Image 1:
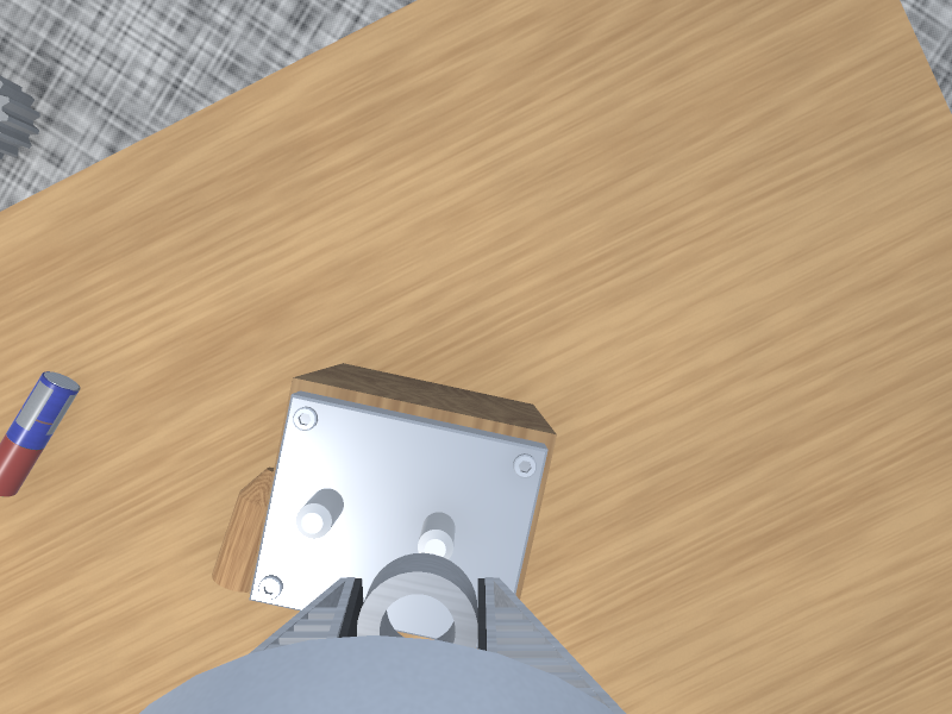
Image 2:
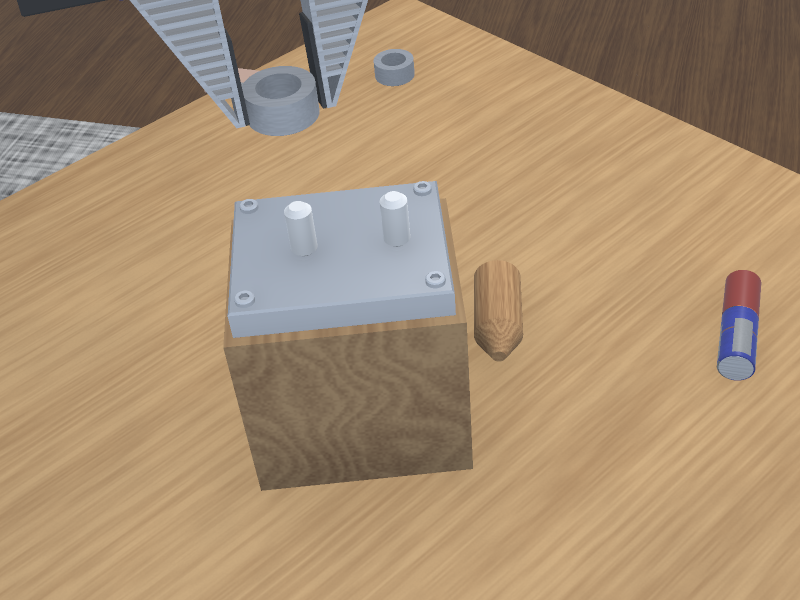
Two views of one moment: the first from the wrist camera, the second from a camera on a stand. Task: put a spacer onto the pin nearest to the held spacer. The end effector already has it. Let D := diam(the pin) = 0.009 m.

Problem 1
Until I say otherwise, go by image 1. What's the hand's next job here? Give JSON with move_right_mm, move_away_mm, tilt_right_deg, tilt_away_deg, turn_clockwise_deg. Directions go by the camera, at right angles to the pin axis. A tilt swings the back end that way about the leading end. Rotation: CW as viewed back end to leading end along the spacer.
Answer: {"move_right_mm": 0.7, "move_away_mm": 0.1, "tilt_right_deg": 0, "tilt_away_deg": 0, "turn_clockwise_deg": 0}
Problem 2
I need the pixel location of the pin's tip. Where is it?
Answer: (435, 549)
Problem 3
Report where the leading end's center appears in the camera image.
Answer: (421, 607)
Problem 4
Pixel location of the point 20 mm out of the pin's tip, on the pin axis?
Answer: (430, 580)
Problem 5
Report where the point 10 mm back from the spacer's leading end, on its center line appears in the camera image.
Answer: (417, 630)
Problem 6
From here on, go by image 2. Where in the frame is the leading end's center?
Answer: (283, 115)
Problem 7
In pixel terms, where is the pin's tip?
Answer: (296, 206)
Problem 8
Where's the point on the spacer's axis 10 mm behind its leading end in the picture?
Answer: (278, 86)
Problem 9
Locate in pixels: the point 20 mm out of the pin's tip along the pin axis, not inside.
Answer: (288, 155)
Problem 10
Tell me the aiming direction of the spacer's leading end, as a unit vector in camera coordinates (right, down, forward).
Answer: [0.07, 0.72, 0.69]
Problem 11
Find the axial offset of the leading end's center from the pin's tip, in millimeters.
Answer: 35
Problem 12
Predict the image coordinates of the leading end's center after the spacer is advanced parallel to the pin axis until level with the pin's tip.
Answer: (299, 205)
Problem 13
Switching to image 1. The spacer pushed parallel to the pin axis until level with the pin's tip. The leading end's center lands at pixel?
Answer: (432, 548)
